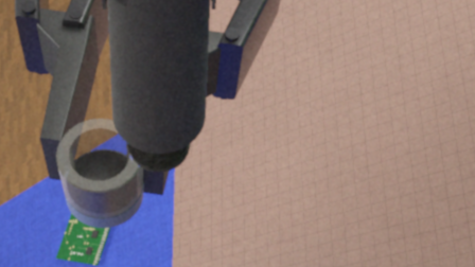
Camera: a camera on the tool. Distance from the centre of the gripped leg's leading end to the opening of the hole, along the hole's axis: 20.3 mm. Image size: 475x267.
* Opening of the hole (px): x=99, y=154
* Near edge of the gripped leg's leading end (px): x=161, y=171
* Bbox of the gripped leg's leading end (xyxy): [130, 122, 187, 171]
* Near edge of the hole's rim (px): x=100, y=180
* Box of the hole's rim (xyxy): [68, 128, 129, 180]
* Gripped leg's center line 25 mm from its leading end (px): x=159, y=86
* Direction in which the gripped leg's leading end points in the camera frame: [0.00, 0.39, 0.92]
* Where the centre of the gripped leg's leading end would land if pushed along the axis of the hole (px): x=159, y=186

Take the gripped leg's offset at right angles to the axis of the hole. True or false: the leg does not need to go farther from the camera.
False
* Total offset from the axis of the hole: 19.8 mm
